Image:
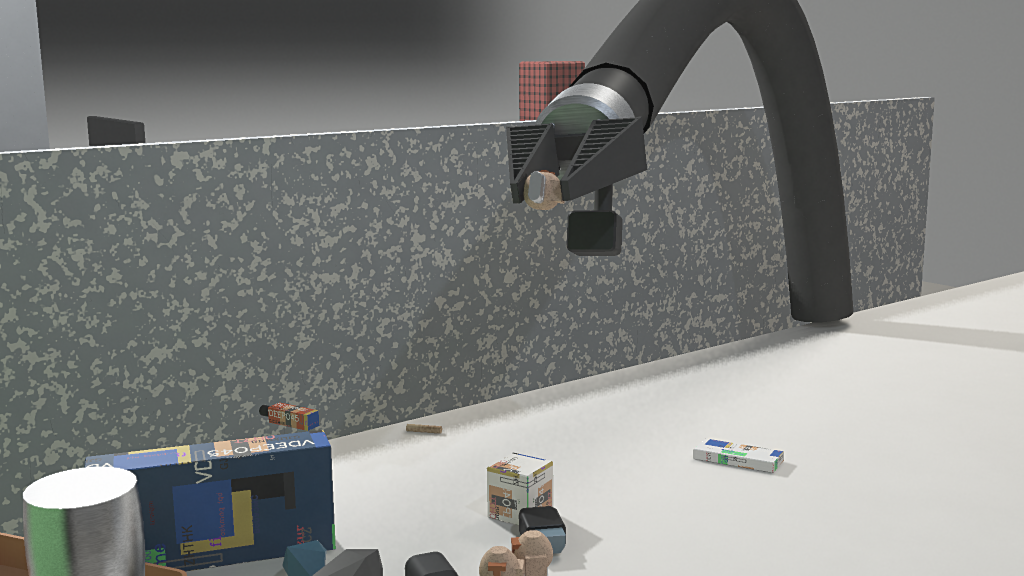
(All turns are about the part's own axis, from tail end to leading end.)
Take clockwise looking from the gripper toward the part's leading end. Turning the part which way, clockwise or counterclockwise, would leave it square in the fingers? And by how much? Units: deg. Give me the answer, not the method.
7.5 deg clockwise
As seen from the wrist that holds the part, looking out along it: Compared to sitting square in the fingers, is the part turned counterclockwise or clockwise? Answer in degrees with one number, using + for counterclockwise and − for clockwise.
7.5
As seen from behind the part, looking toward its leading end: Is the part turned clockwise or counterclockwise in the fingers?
Counterclockwise
